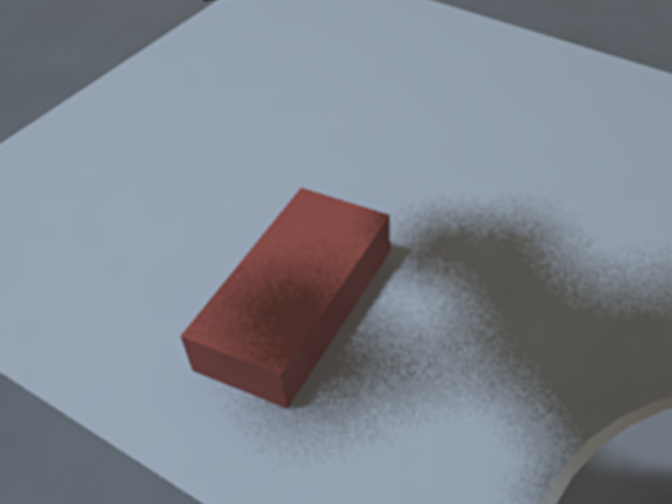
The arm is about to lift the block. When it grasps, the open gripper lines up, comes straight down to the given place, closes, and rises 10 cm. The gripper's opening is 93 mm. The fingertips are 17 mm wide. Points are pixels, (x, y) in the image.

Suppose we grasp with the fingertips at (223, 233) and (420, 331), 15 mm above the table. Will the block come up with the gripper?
Yes
